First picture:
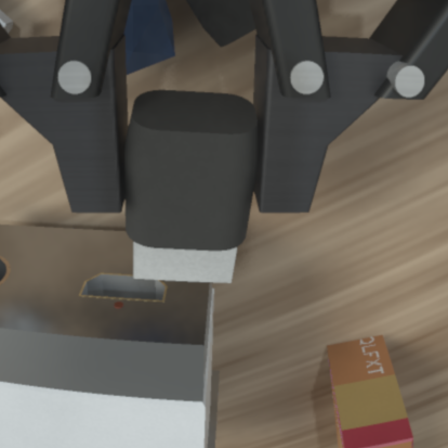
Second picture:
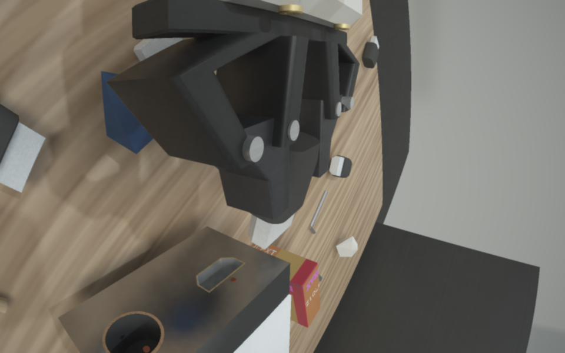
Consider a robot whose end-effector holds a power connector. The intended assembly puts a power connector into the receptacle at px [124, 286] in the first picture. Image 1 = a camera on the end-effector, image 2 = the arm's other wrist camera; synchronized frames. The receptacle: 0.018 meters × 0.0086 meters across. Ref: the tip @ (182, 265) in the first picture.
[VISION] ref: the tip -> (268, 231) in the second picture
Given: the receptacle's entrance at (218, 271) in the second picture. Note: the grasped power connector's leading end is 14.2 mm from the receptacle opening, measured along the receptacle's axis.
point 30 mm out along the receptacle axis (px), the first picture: (116, 161)
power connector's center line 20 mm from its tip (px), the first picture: (189, 181)
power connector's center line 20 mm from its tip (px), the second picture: (282, 179)
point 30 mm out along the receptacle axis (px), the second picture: (207, 196)
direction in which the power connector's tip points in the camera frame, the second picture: [-0.24, 0.87, 0.44]
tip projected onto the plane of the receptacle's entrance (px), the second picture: (268, 263)
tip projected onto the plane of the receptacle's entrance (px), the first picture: (183, 323)
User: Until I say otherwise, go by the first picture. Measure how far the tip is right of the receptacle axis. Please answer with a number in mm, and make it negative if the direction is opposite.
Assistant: 12.0
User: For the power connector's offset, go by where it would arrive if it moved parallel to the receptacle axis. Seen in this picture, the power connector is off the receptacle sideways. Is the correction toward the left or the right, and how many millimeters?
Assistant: Toward the left, 12.0 mm
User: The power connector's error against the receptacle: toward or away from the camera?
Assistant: Toward
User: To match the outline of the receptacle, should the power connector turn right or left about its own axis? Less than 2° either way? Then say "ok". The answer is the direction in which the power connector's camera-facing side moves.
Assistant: left
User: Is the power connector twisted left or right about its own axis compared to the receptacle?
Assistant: right
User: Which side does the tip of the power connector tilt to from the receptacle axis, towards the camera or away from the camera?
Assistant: away
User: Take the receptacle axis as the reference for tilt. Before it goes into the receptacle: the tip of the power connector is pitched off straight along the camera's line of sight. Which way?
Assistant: Away from the lens
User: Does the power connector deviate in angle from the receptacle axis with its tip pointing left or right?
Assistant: left
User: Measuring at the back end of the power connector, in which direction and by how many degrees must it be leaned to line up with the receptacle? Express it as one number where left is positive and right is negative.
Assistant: +2°
